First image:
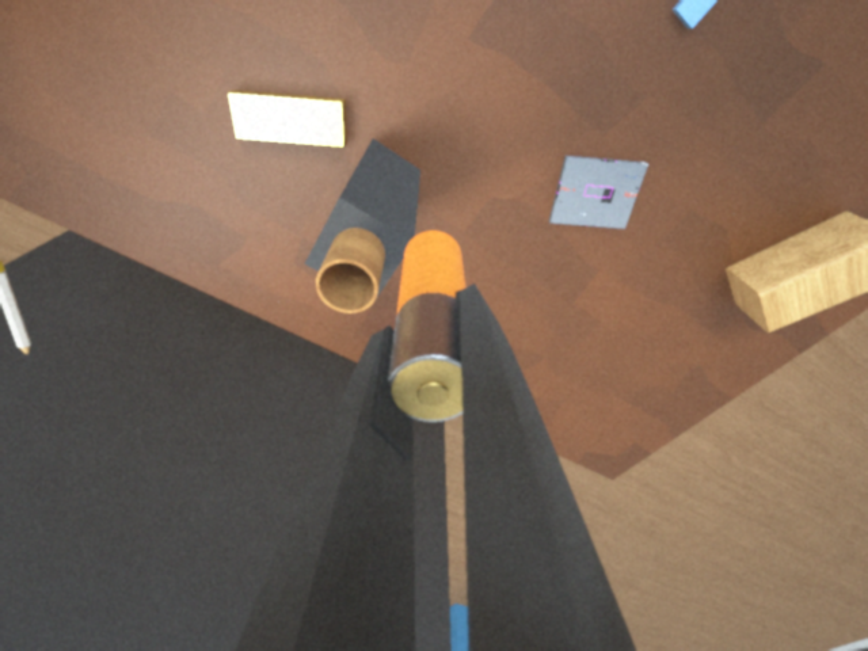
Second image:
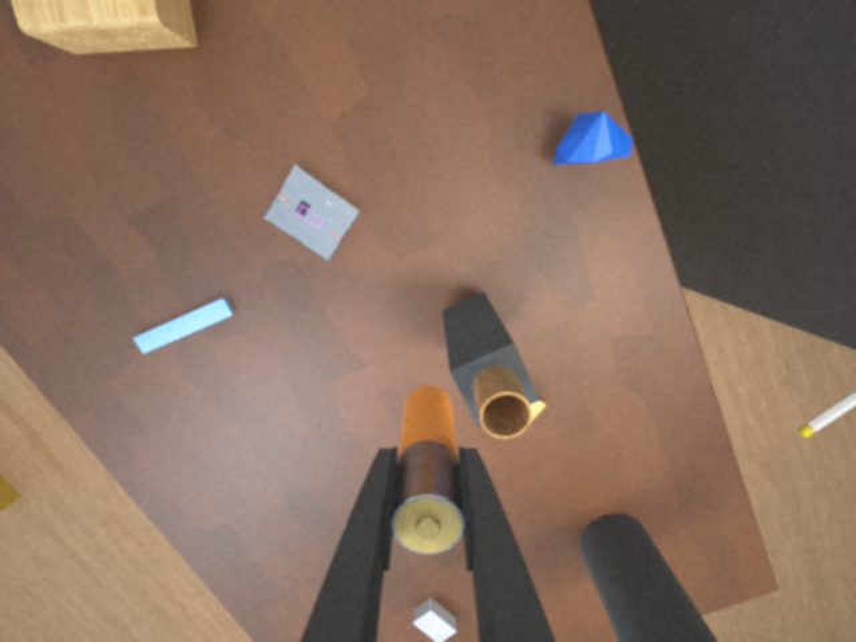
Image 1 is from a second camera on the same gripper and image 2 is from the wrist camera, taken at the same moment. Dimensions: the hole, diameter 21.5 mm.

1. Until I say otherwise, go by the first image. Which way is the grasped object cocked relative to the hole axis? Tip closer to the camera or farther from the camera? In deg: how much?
0°
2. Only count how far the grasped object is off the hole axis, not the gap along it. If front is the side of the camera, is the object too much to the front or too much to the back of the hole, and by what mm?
Too much to the front, 20 mm.
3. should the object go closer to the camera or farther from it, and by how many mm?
farther from the camera, 20 mm
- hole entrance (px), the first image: (346, 287)
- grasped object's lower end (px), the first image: (432, 257)
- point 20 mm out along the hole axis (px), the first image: (337, 316)
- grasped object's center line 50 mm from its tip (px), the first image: (432, 339)
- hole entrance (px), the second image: (506, 415)
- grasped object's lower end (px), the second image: (428, 406)
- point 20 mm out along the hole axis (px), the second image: (514, 440)
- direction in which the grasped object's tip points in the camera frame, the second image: [0.00, -0.29, 0.96]
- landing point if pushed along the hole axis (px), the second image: (428, 404)
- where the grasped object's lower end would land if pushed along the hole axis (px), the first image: (432, 255)
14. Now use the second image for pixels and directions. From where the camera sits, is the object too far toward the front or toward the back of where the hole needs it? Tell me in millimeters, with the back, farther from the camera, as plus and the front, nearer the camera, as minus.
-12 mm
